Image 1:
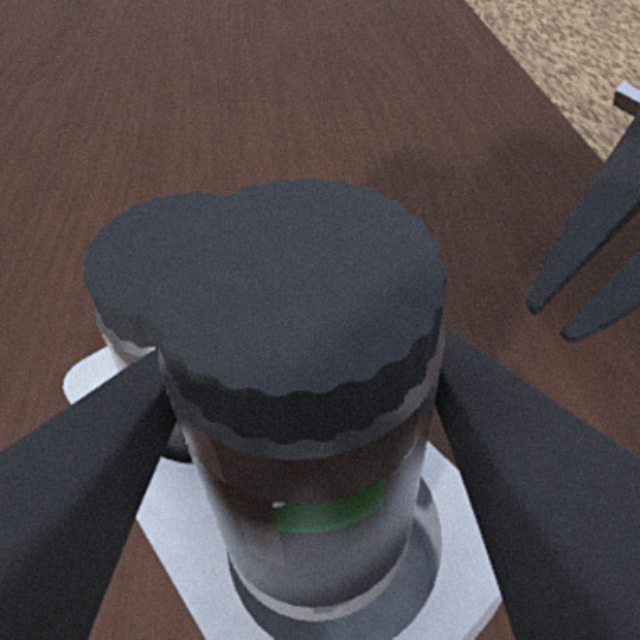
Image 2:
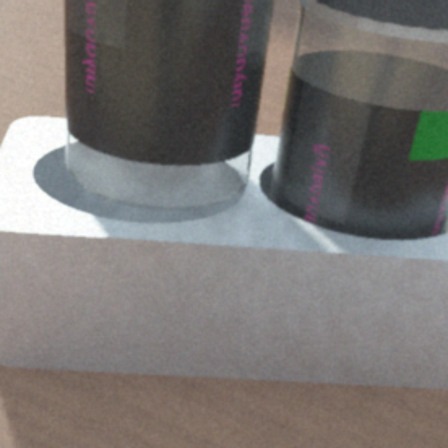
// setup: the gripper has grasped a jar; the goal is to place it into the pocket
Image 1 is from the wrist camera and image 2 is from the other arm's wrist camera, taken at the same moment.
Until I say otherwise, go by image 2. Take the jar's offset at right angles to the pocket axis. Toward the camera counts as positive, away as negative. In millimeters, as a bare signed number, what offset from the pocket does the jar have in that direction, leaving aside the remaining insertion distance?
-1.4

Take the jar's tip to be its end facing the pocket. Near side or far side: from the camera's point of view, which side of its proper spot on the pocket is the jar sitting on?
Far side

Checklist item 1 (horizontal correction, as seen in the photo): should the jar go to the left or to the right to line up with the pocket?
Left

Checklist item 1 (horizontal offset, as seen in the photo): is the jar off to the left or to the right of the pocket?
Right
